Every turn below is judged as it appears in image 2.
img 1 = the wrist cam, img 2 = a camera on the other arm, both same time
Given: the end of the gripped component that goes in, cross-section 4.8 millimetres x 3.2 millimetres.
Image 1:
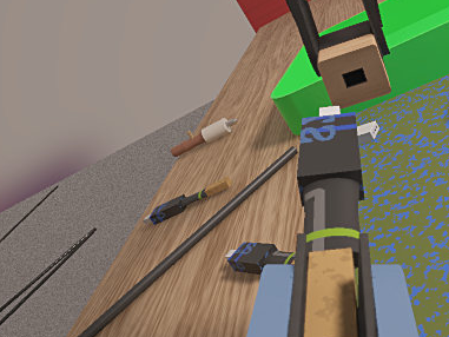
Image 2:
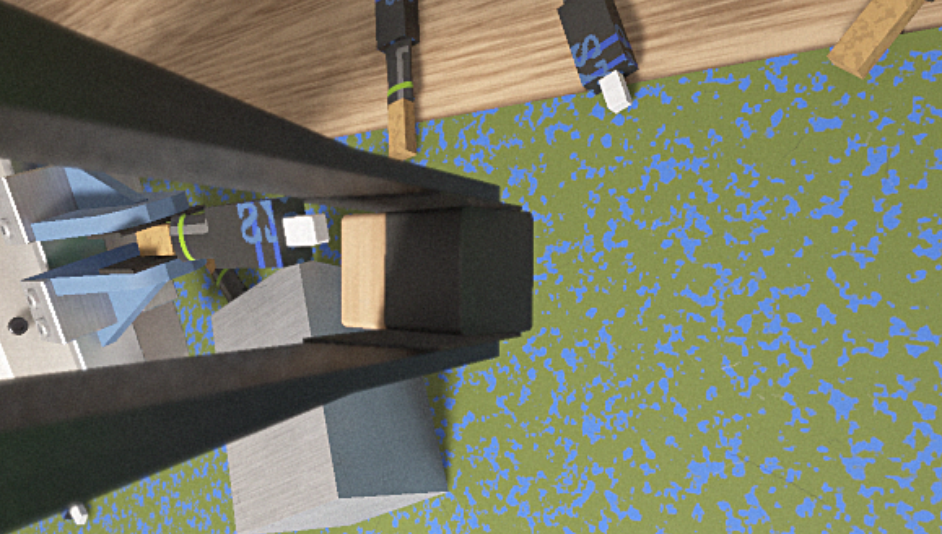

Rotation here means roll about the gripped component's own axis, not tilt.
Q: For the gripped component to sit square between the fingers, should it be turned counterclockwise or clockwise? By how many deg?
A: Counterclockwise, 7 degrees
